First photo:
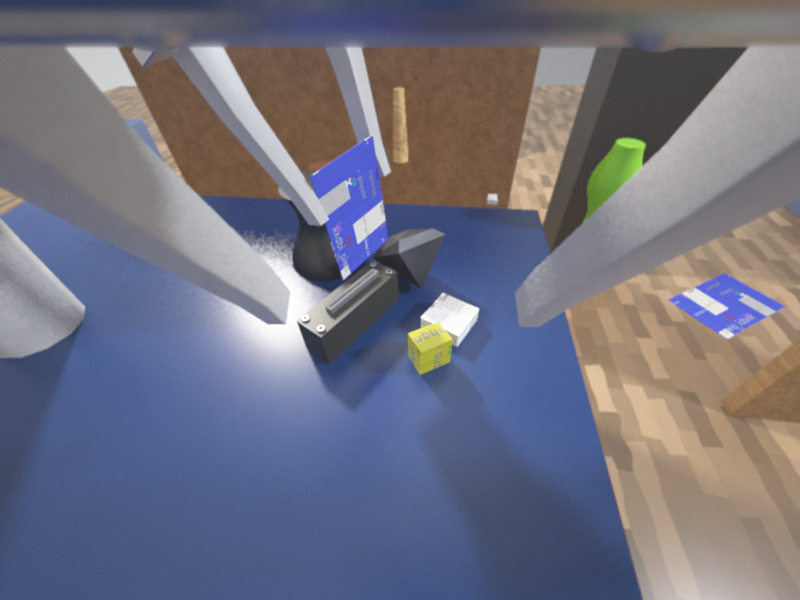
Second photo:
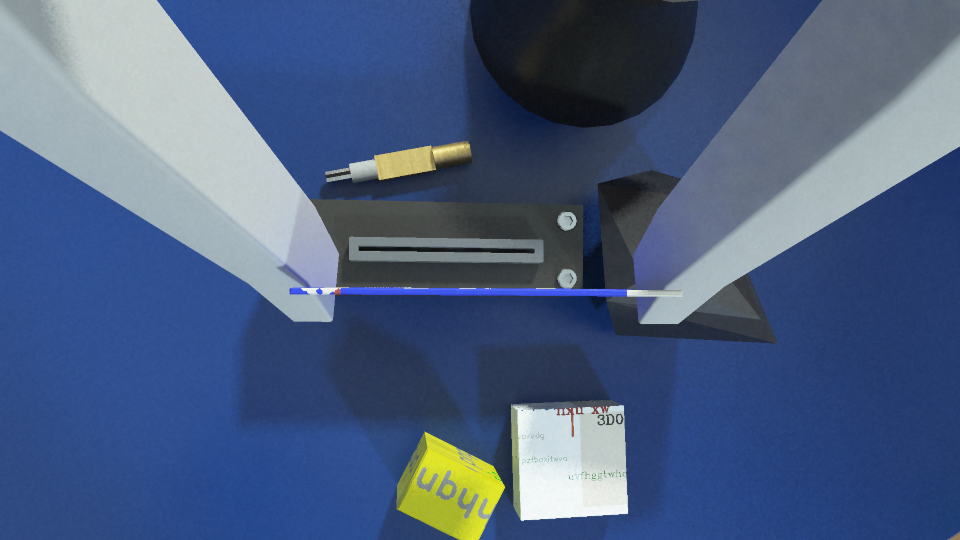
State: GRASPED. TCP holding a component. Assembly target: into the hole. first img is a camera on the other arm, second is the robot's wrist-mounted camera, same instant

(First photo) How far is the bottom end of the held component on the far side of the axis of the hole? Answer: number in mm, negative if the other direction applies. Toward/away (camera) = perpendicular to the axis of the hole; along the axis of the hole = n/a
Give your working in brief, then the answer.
Tip at [366, 258], hole at [353, 287]
Gap along the axis ≈ 32.8 mm
Pushed straight in, it lands at [370, 288]
Its miss has a component of 3.5 px towards the camera
Scale that way ≈ 0.78 px/mm
Offset = 3.5 / 0.78 = 4.5 mm
So: -4.5
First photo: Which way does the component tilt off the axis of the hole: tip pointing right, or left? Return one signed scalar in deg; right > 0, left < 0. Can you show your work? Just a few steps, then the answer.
Tip at [366, 258]
50 mm back along its center line: [354, 205]
If it were straight, that would be at [358, 200]
The difference has a component of 5.1 px left
At about 1.47 px/mm, that's 5.1 / 1.47 = 3.5 mm
Its tail end leans asin(3.5 / 50) = 4° that way, so its tip points right
So: +4
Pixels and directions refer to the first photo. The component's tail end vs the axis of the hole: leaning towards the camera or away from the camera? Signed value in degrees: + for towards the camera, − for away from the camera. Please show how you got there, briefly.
If it were straight, the component would be seen about 53° from end-on
It's seen about 47° from end-on
Its tail end leans 53 - 47 = 6° towards the camera, so its tip points away from the camera
So: +6
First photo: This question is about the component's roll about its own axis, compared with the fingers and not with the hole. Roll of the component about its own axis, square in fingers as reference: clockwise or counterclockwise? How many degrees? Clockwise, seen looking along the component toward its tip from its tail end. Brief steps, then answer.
Across its tip, its midline runs from [344, 278] to [386, 240]
Square in the fingers, that would run from [344, 278] to [386, 240]
So it's rolled about 0°
So: 0°
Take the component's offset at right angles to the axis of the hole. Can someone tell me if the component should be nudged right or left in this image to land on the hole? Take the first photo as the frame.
It should be nudged left.
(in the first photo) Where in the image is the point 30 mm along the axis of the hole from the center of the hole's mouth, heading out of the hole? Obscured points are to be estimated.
[348, 260]
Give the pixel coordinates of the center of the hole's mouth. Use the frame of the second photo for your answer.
[447, 249]
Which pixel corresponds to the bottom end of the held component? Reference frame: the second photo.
[485, 289]
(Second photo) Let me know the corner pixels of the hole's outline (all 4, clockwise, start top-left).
[361, 246], [531, 248], [531, 253], [361, 250]
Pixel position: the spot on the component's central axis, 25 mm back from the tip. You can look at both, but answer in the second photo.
[485, 290]
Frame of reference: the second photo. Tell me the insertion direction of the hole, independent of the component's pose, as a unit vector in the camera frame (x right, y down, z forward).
[-0.11, 0.05, 0.99]
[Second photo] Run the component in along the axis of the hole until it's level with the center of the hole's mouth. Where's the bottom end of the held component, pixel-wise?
[472, 292]
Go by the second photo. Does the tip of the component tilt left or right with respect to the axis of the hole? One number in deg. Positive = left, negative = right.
-7
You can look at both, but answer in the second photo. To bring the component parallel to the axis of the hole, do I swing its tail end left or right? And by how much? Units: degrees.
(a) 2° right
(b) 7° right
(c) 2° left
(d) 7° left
b
